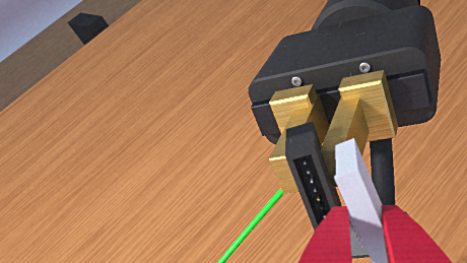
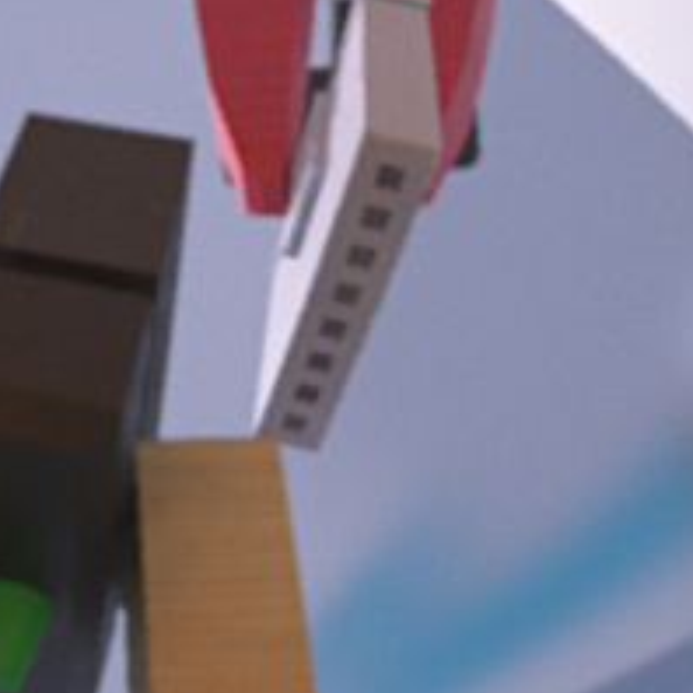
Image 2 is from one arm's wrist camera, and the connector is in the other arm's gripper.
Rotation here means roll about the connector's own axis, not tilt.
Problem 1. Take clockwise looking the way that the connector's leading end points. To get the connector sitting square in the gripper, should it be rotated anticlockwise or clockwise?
Clockwise

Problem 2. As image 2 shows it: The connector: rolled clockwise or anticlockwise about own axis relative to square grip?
Clockwise

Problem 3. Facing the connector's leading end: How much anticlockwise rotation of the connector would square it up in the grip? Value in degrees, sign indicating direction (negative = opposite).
+20.5

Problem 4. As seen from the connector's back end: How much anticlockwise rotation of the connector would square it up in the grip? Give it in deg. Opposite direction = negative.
-20.5
